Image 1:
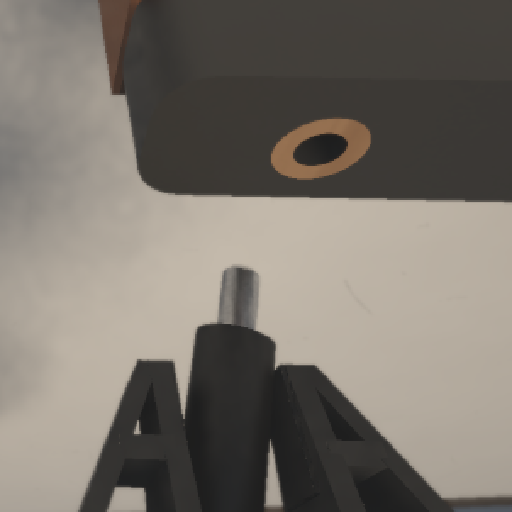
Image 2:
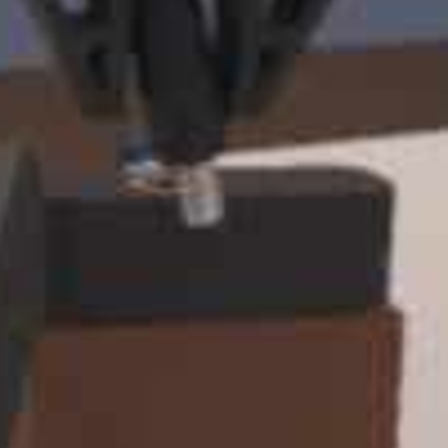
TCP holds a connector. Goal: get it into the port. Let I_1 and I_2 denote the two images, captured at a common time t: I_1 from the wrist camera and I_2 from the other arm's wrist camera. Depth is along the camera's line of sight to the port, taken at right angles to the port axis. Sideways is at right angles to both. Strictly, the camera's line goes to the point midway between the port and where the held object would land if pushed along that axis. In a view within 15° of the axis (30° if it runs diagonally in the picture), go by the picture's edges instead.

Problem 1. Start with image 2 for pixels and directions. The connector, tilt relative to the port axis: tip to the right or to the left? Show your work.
Tip at (205, 220)
30 mm back along its center line: (166, 25)
If it were straight, that would be at (213, 10)
The difference has a component of 46.7 px to the left
At about 7.28 px/mm, that's 46.7 / 7.28 = 6.4 mm
Its back end leans asin(6.4 / 30) = 12° that way, so its tip points to the right
Answer: right
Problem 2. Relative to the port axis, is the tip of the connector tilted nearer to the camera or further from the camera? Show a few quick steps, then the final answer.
If it were straight, the connector would be seen about 77° from end-on
It's seen about 64° from end-on
Its back end leans 77 - 64 = 13° nearer to the camera, so its tip points further from the camera
Answer: further
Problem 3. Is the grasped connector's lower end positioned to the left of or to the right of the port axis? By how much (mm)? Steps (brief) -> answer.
Tip at (205, 220), port at (163, 183)
Gap along the axis ≈ 0.7 mm
Pushed straight in, it lands at (204, 225)
Its miss has a component of 43.4 px to the right
Scale that way ≈ 6.71 px/mm
Offset = 43.4 / 6.71 = 6.5 mm
Answer: 6.5 mm right
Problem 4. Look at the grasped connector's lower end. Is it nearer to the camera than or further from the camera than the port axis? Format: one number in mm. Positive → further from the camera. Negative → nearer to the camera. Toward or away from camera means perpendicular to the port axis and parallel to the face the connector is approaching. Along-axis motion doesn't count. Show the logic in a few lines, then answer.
Image 2: tip at (205, 220), port at (163, 183)
Image 1: tip at (241, 270), port at (319, 149)
Let g be the gap along the axis, d the offset away from image 2's camera, and s the offset to the right in image 2
s ≈ 6.5 mm
In image 2 it looks -5.1 mm out along the axis: 0.98 g + 0.21 d = -5.1
In image 1 it looks -16.6 mm across the axis (right is positive): 0.77 d + 0.64 s = -16.6
Solving: g = 0.6 mm, d = -27.0 mm
Answer: -27.0
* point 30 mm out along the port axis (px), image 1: (422, 395)
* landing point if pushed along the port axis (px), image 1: (240, 266)
